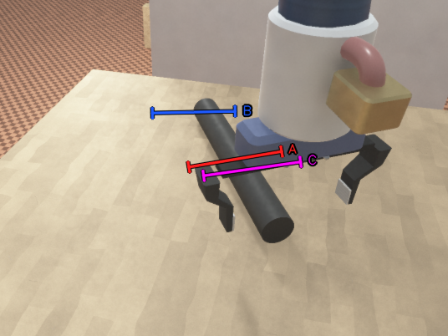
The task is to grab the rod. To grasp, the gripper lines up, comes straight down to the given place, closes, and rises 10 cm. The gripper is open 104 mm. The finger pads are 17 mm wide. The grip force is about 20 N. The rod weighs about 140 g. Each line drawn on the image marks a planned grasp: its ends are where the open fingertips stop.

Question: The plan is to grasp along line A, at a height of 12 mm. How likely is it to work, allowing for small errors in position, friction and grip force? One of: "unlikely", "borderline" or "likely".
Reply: likely
